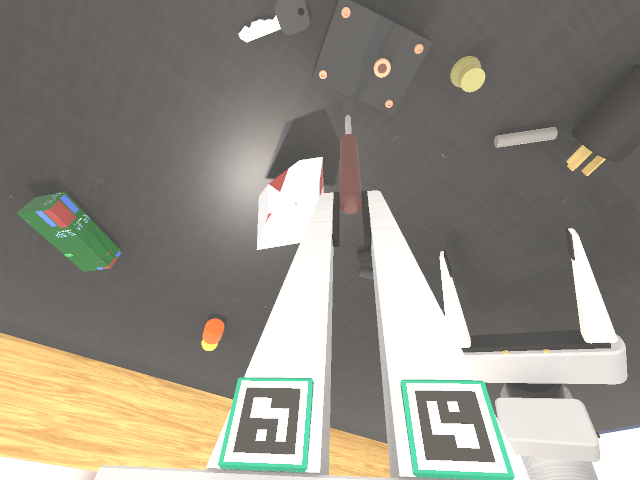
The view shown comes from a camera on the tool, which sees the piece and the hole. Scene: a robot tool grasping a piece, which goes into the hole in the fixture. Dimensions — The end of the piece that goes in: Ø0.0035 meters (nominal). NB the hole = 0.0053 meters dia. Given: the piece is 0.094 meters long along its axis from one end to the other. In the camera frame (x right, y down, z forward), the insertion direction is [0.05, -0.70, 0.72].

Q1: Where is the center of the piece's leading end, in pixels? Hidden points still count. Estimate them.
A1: x=347, y=114
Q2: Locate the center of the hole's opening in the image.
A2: x=382, y=68
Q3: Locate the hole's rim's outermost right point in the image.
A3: x=386, y=67
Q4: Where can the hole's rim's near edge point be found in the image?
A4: x=381, y=63
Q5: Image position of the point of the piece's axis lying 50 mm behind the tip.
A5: x=349, y=154
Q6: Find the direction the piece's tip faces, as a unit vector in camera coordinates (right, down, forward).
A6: [0.05, -0.70, 0.72]
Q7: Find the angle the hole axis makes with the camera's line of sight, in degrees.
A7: 17 degrees
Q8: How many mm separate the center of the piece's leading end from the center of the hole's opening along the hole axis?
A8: 3 mm
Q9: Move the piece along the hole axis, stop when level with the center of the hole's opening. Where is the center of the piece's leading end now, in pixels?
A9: x=347, y=112
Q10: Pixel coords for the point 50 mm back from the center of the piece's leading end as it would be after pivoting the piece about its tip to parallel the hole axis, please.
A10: x=349, y=154
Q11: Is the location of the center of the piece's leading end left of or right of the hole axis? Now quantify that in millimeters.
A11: Left, 24 mm
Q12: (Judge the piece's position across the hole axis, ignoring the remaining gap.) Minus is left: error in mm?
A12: -24 mm
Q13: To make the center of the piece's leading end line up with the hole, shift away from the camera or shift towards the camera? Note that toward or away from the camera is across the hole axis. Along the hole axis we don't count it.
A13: Towards
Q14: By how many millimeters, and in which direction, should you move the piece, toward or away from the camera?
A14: 20 mm toward the camera
